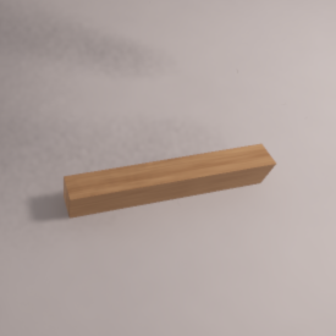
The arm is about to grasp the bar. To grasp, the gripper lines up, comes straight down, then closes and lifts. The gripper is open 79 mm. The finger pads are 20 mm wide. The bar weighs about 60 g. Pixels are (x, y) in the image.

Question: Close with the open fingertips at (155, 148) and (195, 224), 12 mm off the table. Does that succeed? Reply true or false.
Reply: true
